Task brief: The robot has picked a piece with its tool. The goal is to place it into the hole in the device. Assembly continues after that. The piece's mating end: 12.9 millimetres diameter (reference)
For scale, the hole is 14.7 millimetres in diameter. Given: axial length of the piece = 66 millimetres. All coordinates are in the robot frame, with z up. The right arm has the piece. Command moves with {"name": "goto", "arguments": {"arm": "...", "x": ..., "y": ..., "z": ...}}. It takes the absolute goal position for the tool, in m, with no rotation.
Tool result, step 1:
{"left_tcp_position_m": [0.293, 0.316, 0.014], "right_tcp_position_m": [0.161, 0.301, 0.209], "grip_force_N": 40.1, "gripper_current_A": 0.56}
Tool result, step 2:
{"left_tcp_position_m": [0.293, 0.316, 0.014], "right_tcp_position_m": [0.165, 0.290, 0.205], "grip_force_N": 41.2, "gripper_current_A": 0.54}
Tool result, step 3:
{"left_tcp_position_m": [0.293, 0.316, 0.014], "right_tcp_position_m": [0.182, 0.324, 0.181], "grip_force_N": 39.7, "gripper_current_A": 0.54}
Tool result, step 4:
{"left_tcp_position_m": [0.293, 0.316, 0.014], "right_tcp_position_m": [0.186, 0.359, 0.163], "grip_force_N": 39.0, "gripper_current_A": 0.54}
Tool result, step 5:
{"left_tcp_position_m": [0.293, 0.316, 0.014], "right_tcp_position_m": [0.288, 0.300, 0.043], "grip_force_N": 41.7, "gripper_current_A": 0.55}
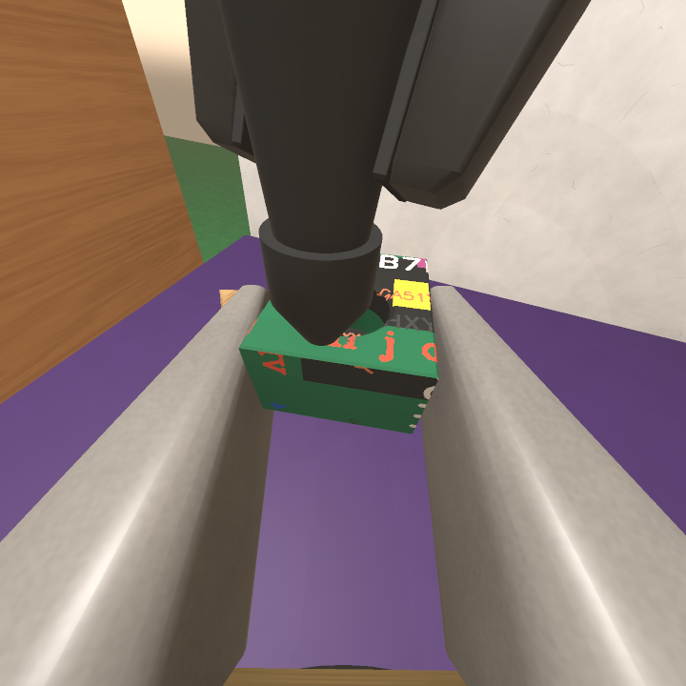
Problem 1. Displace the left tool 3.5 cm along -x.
{"name": "goto", "arguments": {"arm": "left", "x": 0.258, "y": 0.316, "z": 0.014}}
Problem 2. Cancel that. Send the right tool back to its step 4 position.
{"name": "goto", "arguments": {"arm": "right", "x": 0.186, "y": 0.359, "z": 0.163}}
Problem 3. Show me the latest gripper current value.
0.55 A
